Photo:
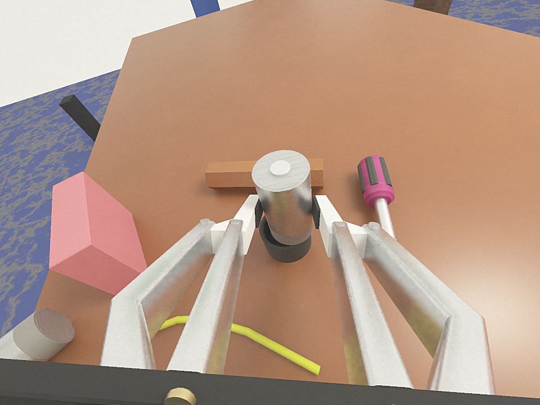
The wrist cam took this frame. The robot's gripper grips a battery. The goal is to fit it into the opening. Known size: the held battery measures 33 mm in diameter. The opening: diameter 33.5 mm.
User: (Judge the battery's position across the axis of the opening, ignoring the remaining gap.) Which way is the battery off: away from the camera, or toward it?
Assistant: toward
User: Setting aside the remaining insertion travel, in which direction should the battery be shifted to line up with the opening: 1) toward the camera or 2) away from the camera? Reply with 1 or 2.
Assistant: 2
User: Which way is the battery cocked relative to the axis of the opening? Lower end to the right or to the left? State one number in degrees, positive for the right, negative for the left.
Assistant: 0
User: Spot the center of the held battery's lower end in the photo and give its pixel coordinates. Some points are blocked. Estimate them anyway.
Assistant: (291, 226)
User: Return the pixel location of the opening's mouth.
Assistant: (284, 226)
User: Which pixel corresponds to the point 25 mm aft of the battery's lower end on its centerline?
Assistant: (287, 206)
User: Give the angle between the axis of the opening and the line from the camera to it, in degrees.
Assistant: 33
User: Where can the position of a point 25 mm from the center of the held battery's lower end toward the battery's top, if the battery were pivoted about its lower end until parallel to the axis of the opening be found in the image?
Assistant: (287, 206)
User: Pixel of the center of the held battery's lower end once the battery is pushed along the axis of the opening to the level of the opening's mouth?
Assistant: (291, 226)
